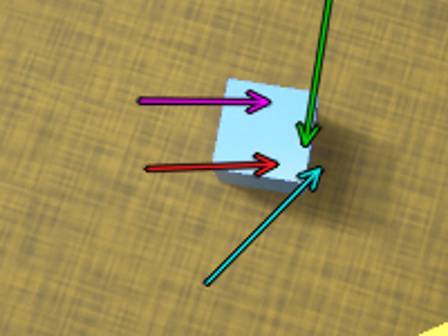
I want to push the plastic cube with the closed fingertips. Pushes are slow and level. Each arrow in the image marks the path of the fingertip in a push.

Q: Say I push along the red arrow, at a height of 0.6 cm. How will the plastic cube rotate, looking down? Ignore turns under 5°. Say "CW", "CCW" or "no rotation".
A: CCW

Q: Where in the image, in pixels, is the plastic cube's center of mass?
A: (267, 139)

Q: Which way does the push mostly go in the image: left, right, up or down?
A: right

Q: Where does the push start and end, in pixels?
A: From (147, 168) to (274, 164)
